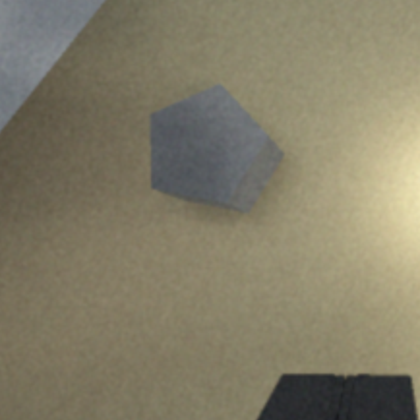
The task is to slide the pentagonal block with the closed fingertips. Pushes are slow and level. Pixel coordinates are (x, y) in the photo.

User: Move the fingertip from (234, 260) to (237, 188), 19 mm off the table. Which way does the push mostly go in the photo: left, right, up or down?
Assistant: up

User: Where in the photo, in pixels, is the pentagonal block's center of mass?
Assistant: (216, 153)

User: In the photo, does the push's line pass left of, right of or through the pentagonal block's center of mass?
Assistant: Right of it

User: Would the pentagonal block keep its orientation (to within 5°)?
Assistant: No
